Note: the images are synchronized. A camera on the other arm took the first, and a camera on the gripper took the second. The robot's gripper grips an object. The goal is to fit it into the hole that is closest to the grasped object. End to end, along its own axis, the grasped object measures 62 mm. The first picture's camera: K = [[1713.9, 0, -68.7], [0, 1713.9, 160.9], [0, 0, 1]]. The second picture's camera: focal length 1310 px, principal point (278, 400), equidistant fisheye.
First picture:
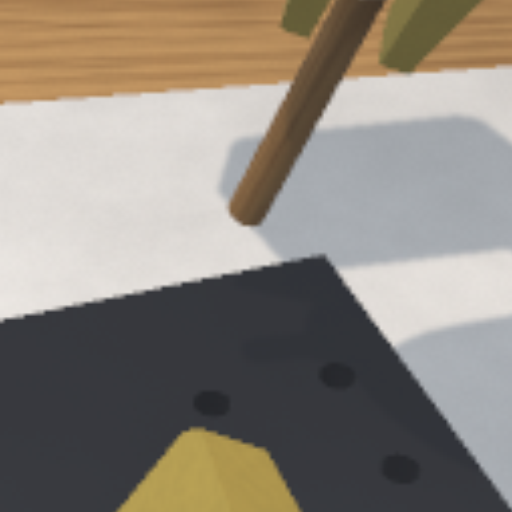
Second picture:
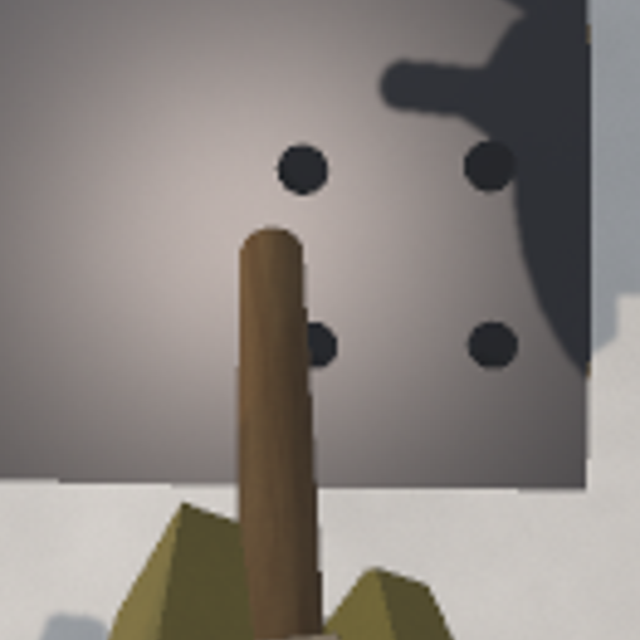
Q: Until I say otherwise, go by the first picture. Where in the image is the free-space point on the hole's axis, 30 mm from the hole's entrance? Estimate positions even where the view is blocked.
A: (221, 271)
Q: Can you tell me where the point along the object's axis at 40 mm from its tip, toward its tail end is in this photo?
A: (337, 42)
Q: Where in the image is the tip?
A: (246, 211)
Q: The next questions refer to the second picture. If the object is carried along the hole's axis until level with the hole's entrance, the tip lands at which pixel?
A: (329, 170)
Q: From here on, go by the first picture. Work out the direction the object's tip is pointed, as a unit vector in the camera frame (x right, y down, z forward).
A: [-0.19, 0.64, 0.75]
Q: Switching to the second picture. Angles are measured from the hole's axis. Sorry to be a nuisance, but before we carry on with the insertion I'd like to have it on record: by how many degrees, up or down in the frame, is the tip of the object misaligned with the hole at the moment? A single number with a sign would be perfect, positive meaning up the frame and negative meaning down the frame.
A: +16°
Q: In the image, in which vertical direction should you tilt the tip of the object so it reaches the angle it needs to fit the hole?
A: Down
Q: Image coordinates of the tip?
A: (271, 254)
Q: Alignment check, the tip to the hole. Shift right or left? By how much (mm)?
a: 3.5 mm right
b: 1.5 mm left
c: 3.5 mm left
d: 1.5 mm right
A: c
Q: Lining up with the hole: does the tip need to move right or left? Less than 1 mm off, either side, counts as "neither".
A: Left
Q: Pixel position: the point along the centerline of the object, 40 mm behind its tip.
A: (277, 539)
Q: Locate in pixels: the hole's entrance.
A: (302, 169)
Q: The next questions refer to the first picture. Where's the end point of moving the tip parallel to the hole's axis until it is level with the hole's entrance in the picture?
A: (230, 399)
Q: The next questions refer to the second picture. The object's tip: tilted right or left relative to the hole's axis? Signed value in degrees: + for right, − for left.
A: -10
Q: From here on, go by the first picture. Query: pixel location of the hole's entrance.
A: (211, 403)
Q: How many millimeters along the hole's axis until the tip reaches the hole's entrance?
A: 41.8 mm
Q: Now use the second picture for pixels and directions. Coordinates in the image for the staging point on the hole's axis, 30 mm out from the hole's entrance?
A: (259, 225)
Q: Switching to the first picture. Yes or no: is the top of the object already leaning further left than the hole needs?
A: no
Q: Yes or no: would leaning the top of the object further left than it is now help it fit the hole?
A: yes
